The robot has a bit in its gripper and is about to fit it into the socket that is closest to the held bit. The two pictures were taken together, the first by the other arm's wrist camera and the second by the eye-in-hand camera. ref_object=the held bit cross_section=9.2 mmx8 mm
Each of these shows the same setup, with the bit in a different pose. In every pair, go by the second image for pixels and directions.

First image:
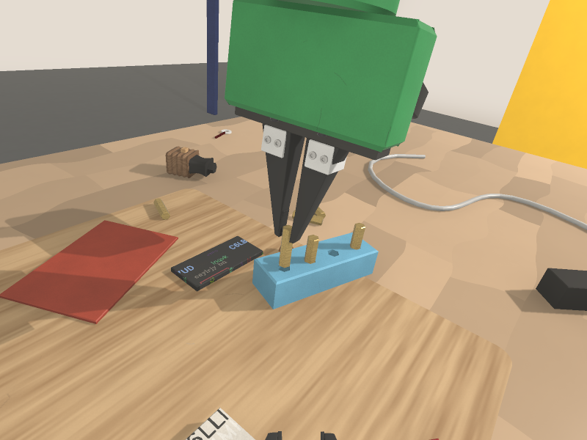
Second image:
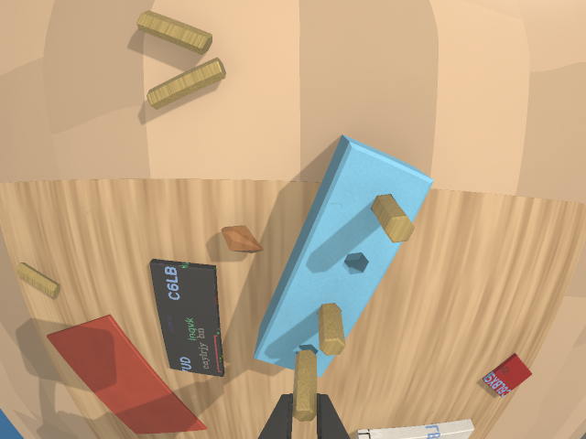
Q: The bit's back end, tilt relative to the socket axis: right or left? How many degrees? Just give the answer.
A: left, 1°
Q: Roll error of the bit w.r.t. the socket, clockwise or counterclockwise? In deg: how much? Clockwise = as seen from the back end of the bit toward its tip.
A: 0°
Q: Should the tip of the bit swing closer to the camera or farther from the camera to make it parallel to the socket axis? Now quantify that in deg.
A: 0°
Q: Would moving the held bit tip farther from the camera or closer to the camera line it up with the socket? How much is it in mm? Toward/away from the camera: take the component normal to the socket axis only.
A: 0 mm
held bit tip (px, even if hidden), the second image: [306, 355]
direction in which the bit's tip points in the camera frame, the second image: [0.04, -0.36, 0.93]

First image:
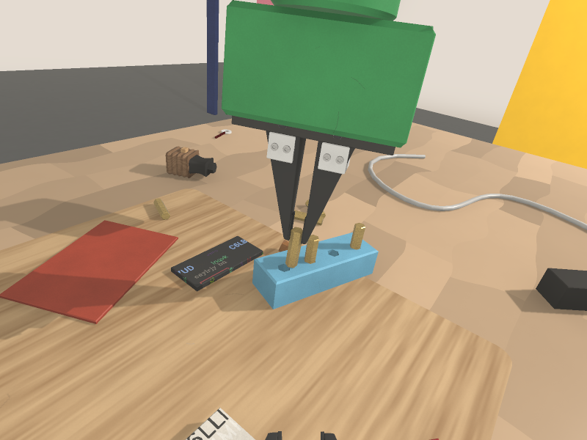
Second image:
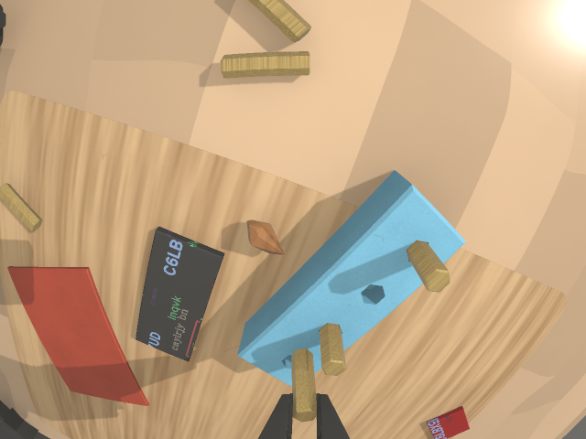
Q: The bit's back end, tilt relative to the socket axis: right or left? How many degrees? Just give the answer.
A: right, 3°
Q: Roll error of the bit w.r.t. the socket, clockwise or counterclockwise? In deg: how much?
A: counterclockwise, 23°
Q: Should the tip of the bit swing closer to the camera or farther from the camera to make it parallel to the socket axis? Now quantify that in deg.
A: farther, 2°
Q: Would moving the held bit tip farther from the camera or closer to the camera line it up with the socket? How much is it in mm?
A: farther, 6 mm
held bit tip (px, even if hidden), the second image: [302, 354]
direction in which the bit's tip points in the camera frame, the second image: [-0.02, -0.40, 0.92]

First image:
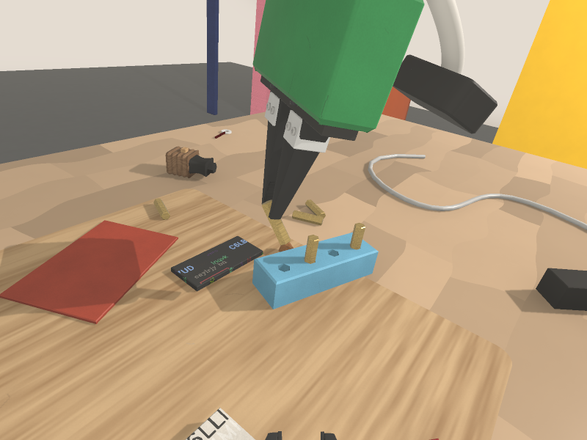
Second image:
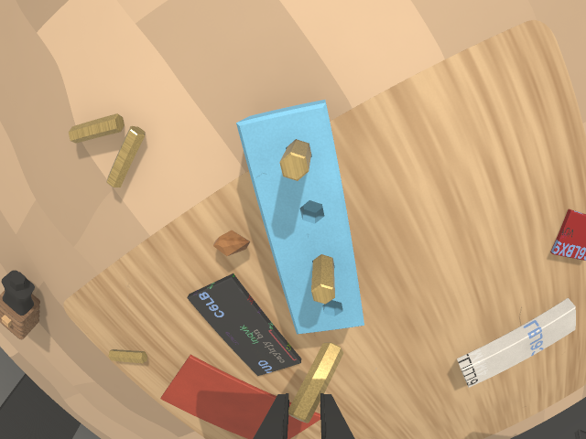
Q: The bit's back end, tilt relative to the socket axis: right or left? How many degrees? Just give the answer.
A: left, 25°
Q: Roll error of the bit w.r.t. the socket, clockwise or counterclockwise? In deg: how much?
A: counterclockwise, 3°
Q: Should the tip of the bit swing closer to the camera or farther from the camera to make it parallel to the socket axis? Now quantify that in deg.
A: farther, 23°
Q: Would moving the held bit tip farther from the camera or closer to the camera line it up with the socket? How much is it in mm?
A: closer, 1 mm
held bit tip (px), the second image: [334, 346]
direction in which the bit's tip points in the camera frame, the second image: [0.45, -0.69, 0.57]

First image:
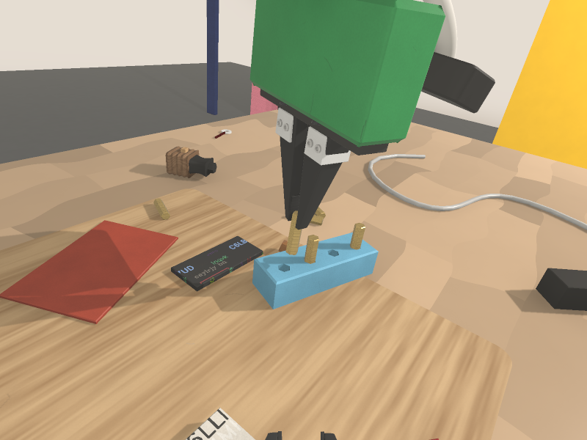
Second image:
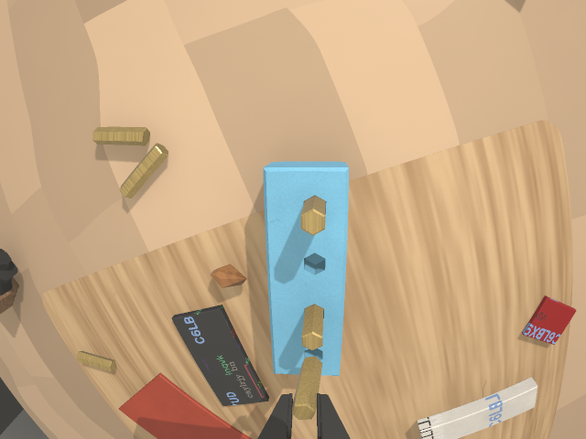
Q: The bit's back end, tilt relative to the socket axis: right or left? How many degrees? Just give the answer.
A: left, 4°
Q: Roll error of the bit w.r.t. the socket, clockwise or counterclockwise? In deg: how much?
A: clockwise, 19°
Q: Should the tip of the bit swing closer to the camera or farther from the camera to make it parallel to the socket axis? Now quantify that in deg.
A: closer, 5°
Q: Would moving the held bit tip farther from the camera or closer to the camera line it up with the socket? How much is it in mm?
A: farther, 5 mm
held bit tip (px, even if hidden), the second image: [312, 363]
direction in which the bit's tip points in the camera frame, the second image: [0.14, -0.19, 0.97]
